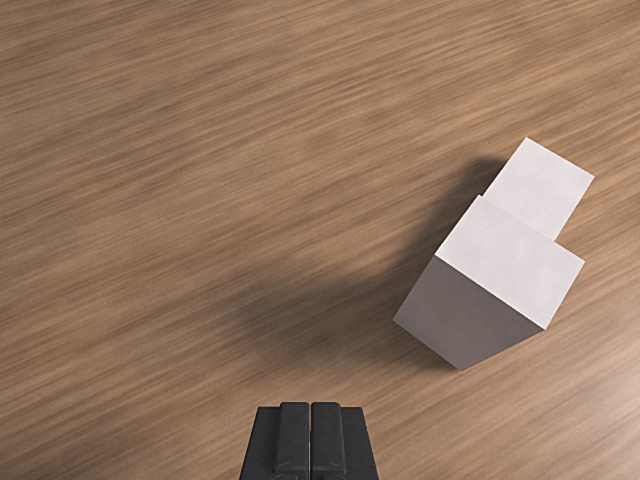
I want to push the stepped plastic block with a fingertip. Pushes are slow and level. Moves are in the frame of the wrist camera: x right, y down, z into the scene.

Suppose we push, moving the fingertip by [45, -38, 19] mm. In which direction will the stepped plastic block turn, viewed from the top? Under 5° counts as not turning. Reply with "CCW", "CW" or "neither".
neither
